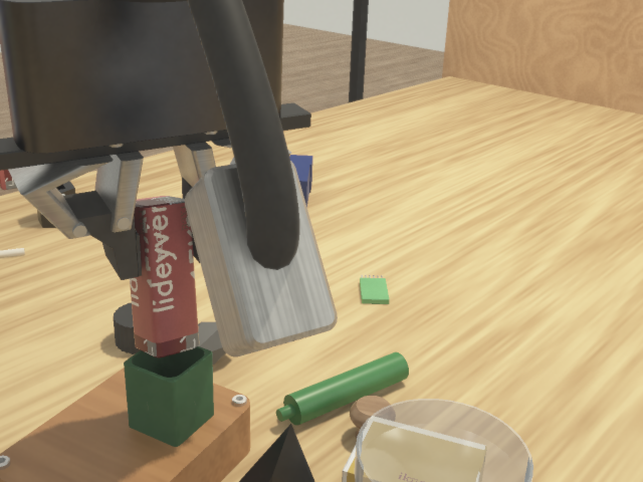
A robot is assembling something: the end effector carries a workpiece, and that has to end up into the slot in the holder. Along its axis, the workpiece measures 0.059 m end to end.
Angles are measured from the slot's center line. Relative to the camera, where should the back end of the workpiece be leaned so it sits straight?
Toward the camera

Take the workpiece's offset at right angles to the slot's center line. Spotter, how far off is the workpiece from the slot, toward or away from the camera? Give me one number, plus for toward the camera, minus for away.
-3.0 mm

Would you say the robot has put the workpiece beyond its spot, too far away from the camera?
Yes

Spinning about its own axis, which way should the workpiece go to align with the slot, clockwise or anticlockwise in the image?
It should go anticlockwise.

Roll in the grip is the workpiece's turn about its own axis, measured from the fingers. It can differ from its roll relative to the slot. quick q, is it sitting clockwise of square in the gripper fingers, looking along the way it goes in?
no

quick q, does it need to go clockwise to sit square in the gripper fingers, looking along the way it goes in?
yes

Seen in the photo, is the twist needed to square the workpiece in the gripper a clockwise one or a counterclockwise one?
It's a clockwise twist.
